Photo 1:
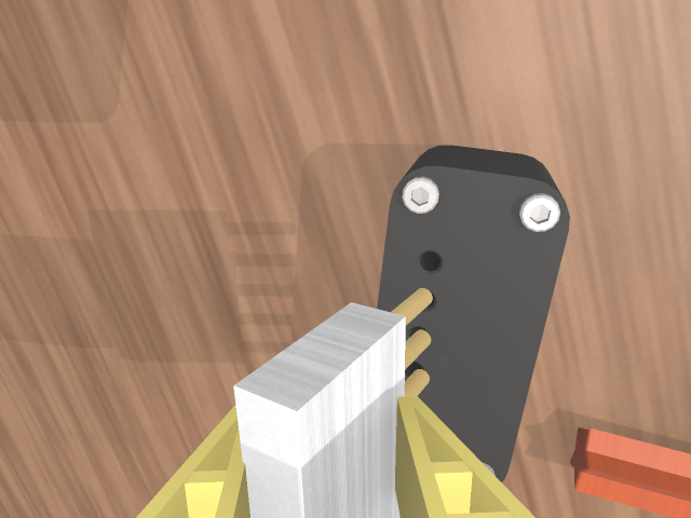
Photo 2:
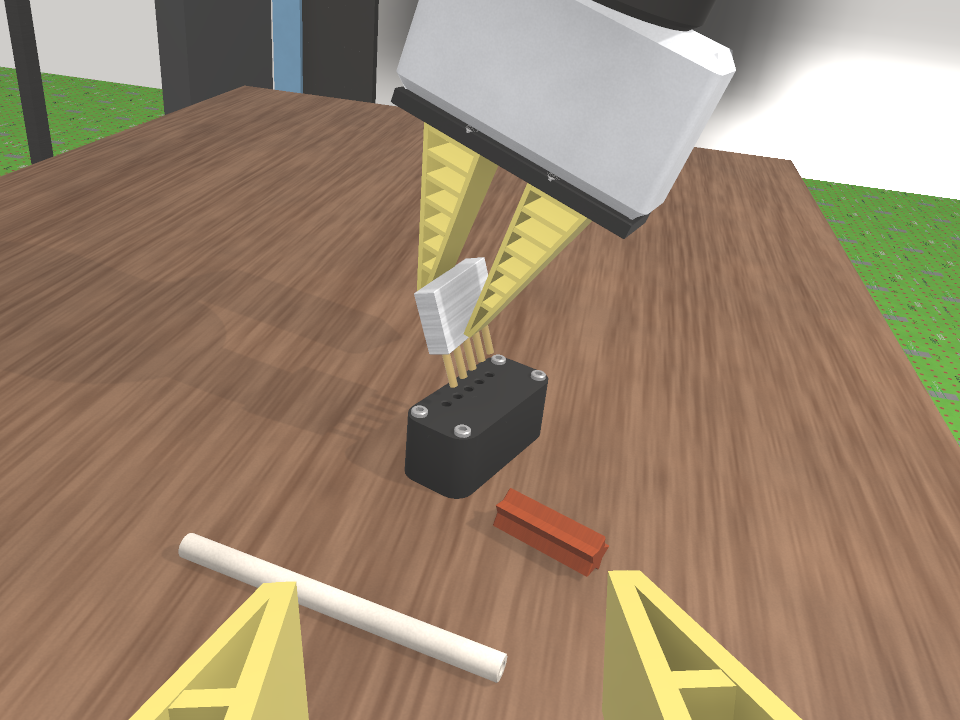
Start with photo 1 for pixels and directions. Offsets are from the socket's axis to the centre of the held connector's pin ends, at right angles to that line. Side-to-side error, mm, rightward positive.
2.4 mm
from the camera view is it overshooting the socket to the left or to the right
to the right
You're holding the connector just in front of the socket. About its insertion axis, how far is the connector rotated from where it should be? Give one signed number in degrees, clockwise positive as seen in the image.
-6.1°
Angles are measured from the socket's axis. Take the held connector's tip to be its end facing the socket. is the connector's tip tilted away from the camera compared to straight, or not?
no
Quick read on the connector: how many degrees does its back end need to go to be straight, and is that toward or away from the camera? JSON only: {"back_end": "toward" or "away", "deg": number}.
{"back_end": "toward", "deg": 5.3}
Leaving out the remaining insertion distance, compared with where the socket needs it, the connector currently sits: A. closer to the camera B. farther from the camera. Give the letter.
B
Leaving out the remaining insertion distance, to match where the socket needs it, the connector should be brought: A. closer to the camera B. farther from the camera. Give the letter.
A
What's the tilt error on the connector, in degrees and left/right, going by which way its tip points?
18.1° right
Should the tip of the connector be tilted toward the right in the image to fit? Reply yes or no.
no
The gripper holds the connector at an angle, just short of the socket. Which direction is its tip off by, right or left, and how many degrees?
Right, 18.1 degrees
